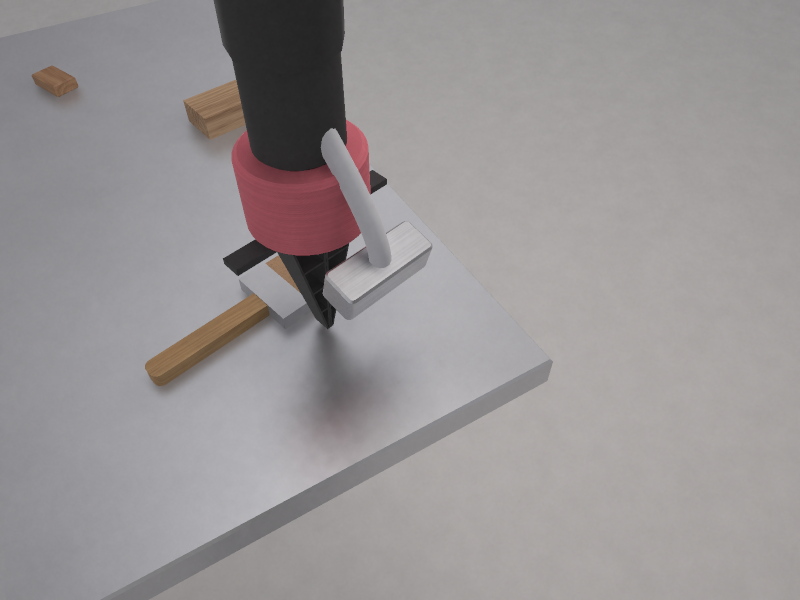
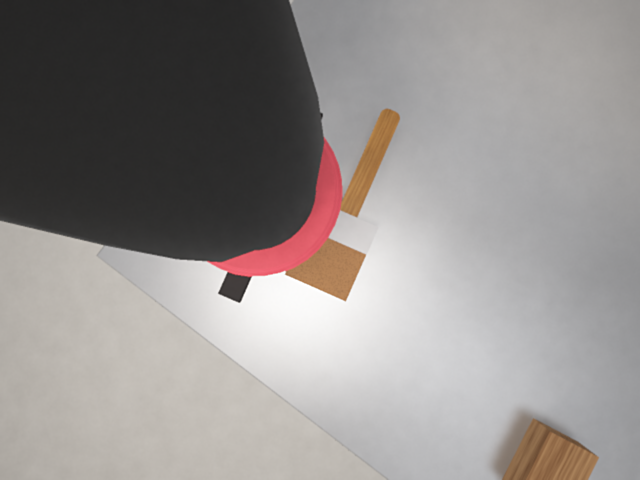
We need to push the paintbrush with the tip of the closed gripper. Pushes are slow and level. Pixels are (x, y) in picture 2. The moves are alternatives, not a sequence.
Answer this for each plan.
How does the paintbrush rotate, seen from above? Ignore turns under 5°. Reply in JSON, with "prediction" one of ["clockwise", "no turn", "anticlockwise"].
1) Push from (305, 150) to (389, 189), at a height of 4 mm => {"prediction": "clockwise"}
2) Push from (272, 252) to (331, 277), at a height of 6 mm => {"prediction": "anticlockwise"}
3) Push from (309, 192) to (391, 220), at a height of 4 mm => {"prediction": "clockwise"}
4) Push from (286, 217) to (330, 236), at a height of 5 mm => {"prediction": "anticlockwise"}
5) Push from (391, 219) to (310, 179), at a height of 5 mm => {"prediction": "anticlockwise"}
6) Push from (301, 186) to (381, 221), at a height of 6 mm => {"prediction": "clockwise"}
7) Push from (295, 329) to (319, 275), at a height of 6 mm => {"prediction": "no turn"}
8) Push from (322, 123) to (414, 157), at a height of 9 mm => {"prediction": "clockwise"}
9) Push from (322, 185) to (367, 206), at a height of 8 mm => {"prediction": "clockwise"}
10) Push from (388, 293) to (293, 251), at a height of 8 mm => {"prediction": "clockwise"}
